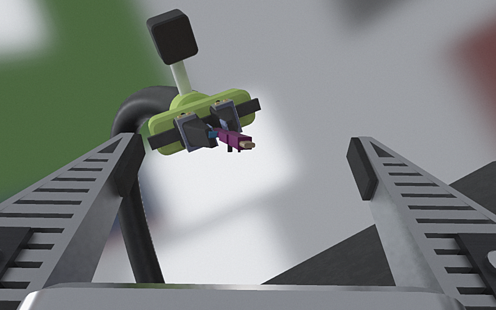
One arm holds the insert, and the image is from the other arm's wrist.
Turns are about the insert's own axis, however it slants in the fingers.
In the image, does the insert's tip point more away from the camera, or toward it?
toward

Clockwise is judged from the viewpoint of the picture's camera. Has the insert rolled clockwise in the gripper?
yes
